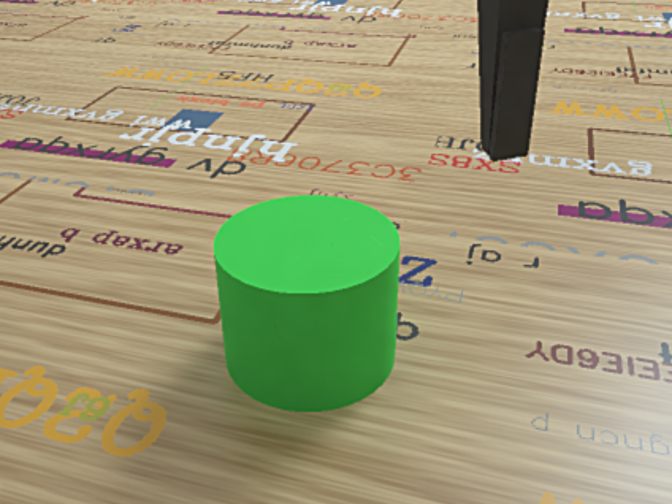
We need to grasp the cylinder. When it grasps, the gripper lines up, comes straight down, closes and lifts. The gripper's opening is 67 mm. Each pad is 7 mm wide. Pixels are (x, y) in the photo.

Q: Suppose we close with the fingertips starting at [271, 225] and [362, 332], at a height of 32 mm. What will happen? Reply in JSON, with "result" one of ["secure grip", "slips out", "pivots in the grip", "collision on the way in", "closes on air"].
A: {"result": "secure grip"}
